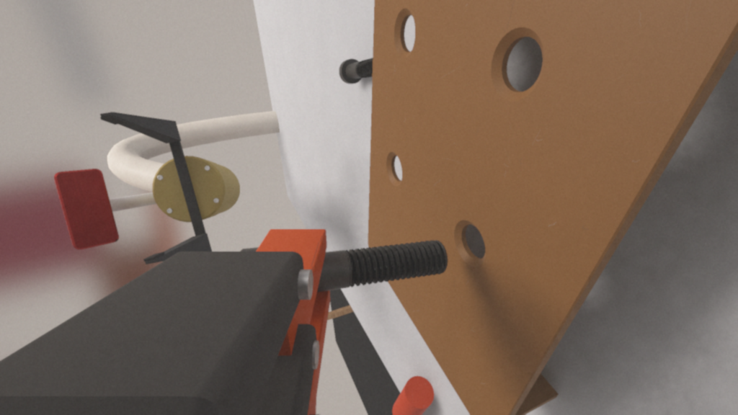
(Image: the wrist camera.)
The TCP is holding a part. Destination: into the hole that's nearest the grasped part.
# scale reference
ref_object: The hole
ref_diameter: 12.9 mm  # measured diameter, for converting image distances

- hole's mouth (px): [468, 243]
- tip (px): [439, 256]
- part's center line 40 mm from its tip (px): [324, 271]
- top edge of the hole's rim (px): [462, 226]
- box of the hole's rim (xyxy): [457, 225, 481, 261]
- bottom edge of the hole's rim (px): [475, 261]
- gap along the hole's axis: 11.7 mm
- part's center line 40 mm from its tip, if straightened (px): [327, 290]
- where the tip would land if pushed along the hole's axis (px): [466, 248]

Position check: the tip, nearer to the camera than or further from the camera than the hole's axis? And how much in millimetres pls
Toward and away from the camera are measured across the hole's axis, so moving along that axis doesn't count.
further, 2.2 mm

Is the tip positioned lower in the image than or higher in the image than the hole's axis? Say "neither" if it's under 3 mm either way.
neither

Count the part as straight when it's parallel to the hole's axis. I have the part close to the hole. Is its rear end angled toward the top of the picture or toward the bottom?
Top

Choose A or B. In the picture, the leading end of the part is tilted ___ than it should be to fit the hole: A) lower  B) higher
A
